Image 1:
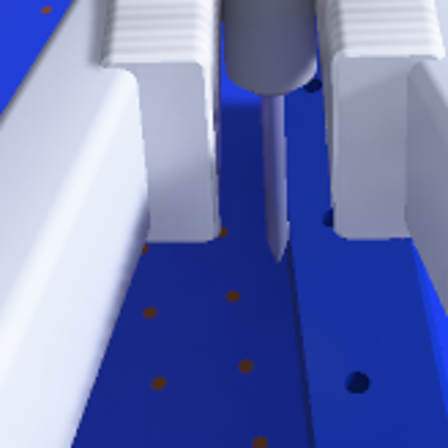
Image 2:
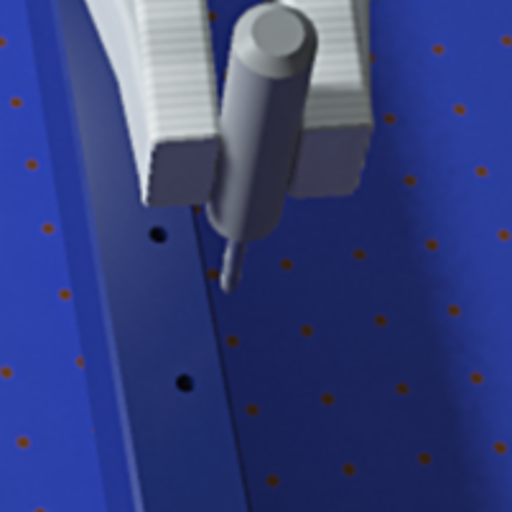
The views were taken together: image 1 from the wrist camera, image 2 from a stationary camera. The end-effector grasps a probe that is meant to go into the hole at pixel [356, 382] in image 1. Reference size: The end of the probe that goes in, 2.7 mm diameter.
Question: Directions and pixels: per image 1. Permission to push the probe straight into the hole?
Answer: No. Tilt the probe's top 7° left and 5° towards the camera, pivoting on its tip. Move the probe 7 mm right and 15 mm towards the camera. Then guide it straight in.
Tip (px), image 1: (278, 262)
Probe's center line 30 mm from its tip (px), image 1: (270, 69)
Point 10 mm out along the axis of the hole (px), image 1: (347, 330)
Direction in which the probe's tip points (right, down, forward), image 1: [0.08, 0.86, 0.51]
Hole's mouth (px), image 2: (158, 234)
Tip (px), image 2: (228, 293)
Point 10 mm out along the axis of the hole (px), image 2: (168, 201)
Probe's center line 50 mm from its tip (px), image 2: (255, 147)
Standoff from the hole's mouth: 6 mm
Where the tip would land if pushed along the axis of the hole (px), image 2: (220, 313)
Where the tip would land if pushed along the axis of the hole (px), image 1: (284, 294)
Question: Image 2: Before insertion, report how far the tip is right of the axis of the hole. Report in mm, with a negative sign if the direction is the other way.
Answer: 13
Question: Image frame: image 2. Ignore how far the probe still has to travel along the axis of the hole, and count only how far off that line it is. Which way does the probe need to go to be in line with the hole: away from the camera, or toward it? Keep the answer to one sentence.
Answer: It needs to go away from the camera.
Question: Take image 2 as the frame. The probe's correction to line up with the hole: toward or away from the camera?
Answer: Away
